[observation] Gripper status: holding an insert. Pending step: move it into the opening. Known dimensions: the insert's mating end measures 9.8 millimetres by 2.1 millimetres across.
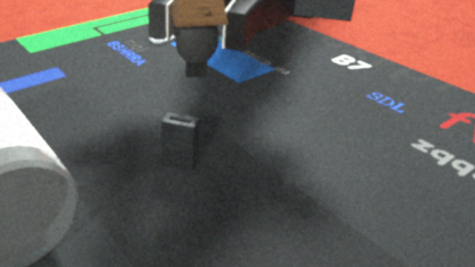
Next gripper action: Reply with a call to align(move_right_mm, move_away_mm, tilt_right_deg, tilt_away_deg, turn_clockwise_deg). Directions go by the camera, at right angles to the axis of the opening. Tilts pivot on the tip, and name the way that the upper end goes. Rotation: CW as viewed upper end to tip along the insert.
align(-7.0, -1.8, 0, 0, 26)
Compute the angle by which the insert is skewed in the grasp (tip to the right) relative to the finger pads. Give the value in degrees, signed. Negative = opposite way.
0
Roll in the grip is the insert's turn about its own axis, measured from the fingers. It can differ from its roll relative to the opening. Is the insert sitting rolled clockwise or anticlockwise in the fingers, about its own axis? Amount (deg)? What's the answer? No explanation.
26° anticlockwise
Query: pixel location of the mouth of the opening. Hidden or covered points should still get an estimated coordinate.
(180, 119)
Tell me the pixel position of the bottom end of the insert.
(196, 76)
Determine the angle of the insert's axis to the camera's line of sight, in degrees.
62
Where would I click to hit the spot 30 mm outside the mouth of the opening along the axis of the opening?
(181, 64)
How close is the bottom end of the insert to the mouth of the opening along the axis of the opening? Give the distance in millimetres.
23.4 mm
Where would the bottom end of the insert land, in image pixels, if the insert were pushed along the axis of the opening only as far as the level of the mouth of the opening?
(194, 117)
